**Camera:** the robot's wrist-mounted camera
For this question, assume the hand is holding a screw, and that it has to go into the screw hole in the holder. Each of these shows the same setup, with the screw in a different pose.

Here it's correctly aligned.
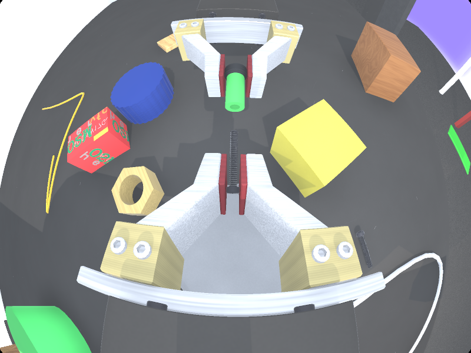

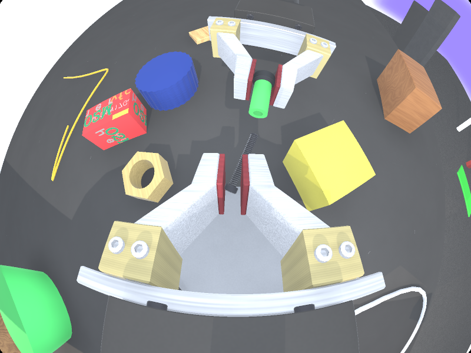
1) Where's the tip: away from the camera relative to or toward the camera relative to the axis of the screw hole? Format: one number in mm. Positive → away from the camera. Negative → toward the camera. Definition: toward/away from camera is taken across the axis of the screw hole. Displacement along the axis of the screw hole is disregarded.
-3
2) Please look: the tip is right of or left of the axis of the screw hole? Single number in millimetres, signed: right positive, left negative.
0
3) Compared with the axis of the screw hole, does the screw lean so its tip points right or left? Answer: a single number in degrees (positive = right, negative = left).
+12
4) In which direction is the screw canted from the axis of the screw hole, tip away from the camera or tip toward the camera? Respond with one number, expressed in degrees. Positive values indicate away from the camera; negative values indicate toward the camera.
0
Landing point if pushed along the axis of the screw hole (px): (259, 110)

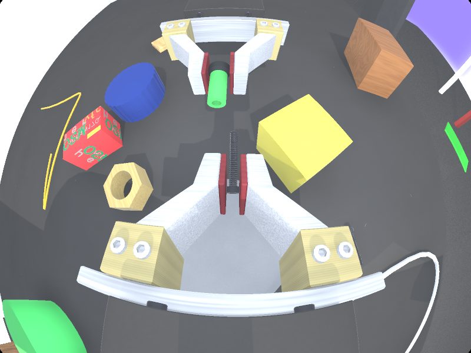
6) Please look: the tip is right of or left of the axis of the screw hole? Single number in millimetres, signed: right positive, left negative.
+10
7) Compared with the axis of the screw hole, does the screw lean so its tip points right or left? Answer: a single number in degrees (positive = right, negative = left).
0
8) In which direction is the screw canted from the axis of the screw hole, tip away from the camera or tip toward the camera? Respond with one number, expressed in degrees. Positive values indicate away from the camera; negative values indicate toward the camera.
+3
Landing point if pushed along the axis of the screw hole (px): (234, 103)

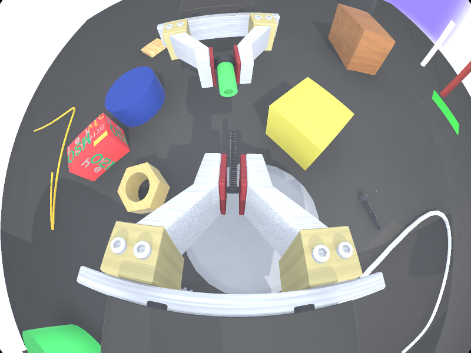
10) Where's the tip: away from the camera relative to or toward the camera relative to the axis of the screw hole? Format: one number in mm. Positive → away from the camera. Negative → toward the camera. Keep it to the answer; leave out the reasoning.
-3
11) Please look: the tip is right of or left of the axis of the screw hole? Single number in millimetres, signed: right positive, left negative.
0
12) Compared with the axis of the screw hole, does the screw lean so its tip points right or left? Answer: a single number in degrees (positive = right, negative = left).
+8
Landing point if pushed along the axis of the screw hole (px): (228, 88)

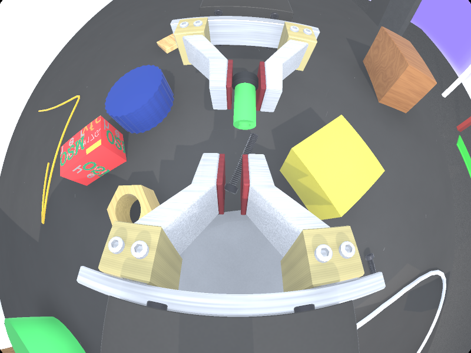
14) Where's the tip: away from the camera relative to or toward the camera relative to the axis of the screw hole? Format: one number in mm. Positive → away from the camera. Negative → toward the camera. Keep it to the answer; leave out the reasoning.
+9
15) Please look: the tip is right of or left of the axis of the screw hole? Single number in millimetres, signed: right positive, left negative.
+5
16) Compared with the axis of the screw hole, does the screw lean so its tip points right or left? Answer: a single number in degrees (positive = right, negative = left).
+22
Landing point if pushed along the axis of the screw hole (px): (254, 133)
